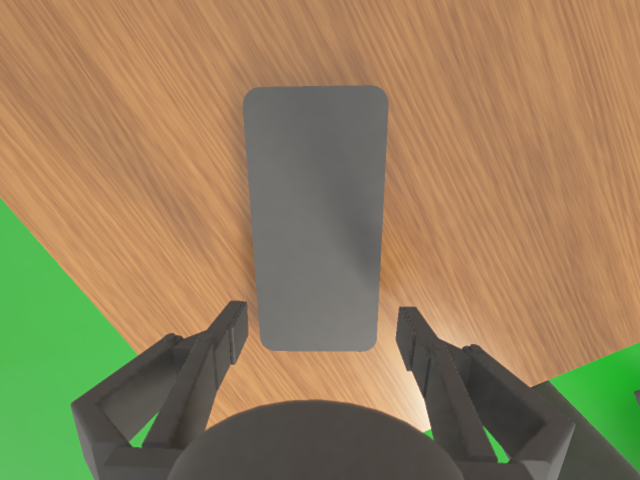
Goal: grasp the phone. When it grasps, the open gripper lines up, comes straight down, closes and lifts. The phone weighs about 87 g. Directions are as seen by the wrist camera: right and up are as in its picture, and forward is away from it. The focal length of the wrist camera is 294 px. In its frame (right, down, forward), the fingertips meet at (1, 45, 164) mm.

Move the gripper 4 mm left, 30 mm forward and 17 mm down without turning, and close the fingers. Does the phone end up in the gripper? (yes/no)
yes

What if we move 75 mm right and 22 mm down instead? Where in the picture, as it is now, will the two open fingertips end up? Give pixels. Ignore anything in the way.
(381, 356) and (531, 362)
